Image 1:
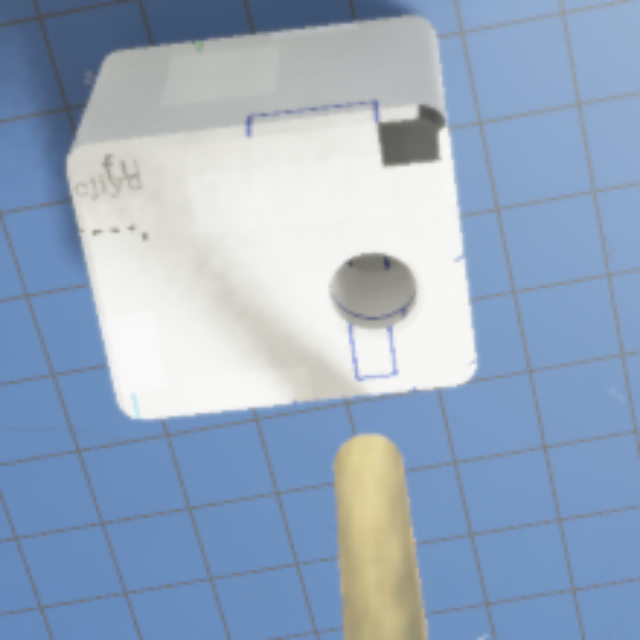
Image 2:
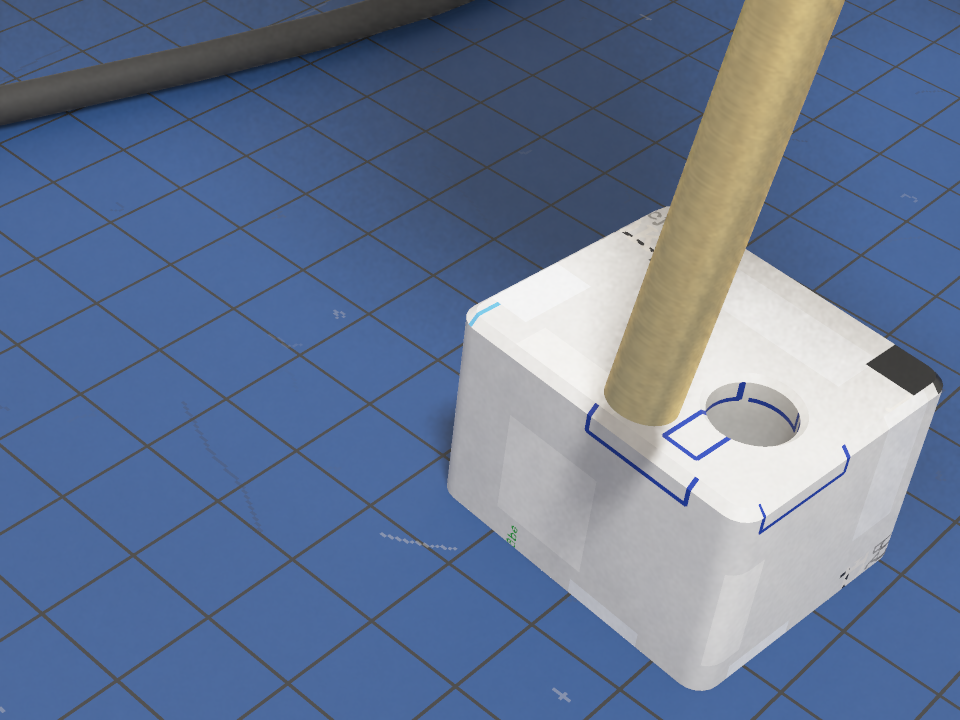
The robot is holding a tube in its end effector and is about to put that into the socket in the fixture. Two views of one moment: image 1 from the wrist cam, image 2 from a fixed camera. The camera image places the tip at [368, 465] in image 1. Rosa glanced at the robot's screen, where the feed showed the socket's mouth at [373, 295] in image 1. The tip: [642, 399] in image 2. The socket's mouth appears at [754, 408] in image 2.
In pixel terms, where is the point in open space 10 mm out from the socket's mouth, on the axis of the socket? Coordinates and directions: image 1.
[374, 341]

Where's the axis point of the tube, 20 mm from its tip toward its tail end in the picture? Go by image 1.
[377, 559]

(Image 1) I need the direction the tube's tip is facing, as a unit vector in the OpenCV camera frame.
[-0.05, -0.24, 0.97]

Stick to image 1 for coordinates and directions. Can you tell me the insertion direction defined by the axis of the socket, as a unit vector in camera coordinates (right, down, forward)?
[0.00, -0.37, 0.93]

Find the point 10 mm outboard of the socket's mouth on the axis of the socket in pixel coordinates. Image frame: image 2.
[771, 341]

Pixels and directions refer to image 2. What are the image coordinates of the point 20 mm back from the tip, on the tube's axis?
[700, 246]

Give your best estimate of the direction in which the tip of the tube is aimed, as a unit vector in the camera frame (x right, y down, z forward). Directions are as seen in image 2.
[-0.23, 0.77, 0.59]

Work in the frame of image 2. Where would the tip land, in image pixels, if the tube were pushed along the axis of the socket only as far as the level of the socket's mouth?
[629, 462]

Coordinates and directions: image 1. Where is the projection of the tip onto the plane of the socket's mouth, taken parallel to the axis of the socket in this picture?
[367, 420]

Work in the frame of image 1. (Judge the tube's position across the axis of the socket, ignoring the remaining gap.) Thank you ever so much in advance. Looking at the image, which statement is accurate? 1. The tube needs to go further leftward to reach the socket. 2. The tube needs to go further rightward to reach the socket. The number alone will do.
2

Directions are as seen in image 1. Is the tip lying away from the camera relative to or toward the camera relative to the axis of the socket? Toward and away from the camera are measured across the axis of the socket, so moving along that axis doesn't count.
away

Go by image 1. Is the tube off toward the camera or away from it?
away

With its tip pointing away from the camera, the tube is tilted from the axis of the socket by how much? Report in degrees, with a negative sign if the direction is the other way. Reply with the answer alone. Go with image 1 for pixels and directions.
8

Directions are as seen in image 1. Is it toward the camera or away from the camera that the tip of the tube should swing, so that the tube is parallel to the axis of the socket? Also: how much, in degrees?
8 degrees toward

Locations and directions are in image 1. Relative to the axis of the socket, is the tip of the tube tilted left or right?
left

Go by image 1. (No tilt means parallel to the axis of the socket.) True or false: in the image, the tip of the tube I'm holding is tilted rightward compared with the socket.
False

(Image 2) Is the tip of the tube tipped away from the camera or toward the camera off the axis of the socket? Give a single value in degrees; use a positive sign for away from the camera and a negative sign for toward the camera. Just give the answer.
-5
